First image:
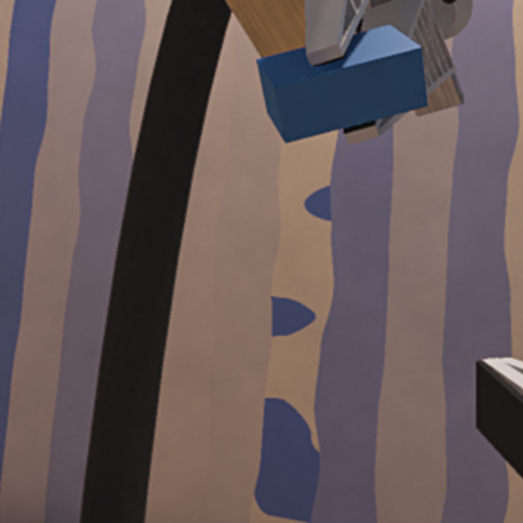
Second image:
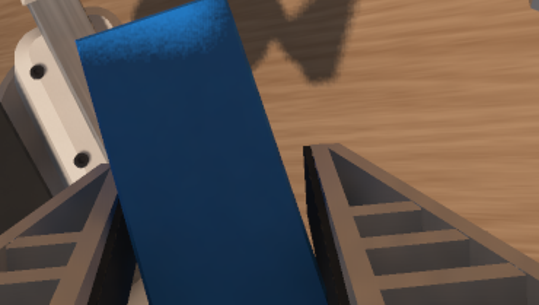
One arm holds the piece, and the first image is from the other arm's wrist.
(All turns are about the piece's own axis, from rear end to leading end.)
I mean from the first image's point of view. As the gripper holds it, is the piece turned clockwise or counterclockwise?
clockwise
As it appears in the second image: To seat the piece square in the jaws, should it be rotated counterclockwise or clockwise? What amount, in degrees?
15° clockwise
